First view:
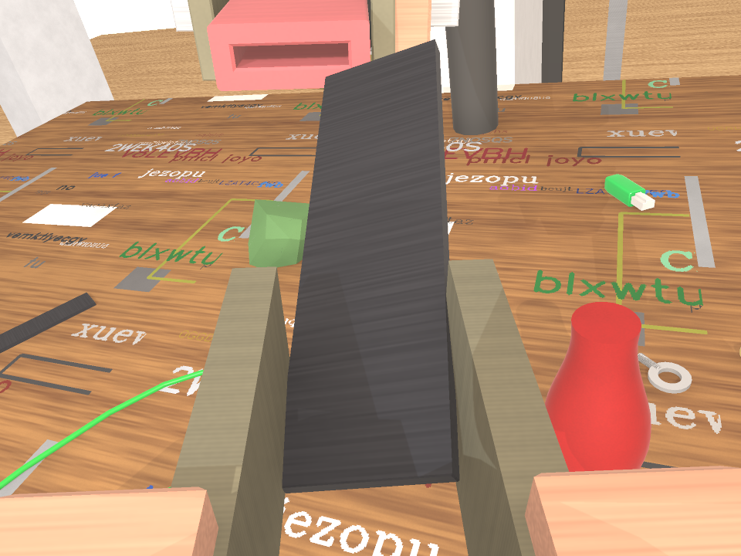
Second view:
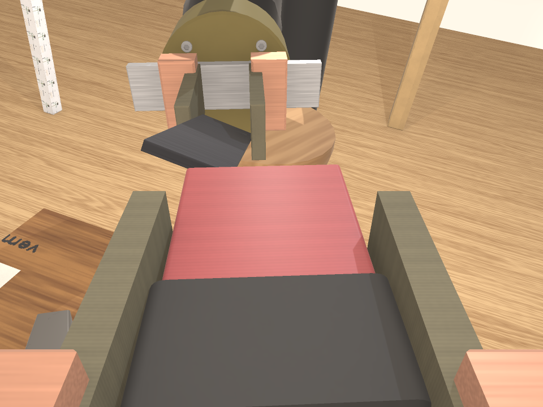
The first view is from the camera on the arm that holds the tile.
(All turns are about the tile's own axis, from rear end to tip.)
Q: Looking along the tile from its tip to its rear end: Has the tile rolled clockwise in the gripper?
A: Yes
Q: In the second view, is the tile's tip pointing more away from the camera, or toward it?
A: Toward
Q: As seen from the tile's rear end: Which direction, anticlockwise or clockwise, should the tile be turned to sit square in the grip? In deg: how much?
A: Clockwise, 22°
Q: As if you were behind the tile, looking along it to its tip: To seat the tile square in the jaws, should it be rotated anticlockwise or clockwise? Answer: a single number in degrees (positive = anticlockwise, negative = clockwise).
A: -22
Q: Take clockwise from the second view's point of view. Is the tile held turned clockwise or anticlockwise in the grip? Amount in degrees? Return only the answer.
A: Clockwise, 22°
